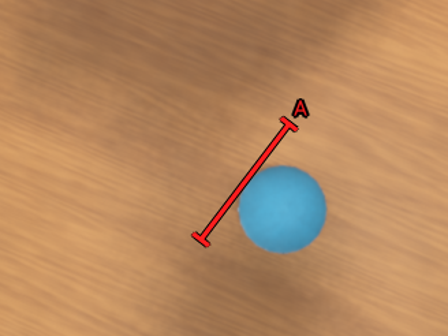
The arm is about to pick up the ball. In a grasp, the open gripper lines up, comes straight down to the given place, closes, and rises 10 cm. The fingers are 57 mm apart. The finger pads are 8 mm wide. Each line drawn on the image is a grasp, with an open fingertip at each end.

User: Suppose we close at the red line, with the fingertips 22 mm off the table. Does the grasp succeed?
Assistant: No.
